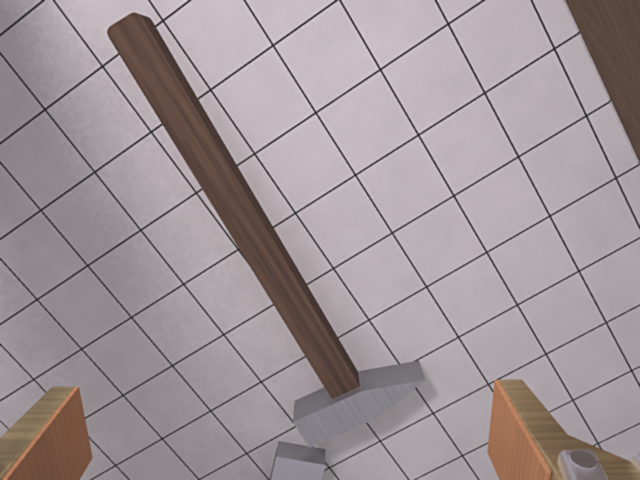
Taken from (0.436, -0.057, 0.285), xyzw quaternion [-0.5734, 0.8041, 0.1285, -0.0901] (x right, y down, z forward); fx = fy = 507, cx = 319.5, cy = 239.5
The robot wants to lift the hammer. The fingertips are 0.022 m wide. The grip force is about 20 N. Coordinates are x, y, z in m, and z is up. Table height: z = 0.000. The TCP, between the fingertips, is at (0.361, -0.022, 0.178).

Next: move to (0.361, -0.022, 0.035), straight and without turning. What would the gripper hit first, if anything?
Nothing

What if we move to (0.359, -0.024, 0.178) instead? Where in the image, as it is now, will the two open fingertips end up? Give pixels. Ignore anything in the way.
(95, 425) and (498, 419)

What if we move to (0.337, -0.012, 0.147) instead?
(132, 426) and (446, 421)

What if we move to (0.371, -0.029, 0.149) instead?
(135, 327) and (477, 322)

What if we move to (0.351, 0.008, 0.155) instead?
(48, 424) and (379, 419)

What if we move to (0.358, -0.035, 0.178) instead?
(137, 416) and (543, 410)
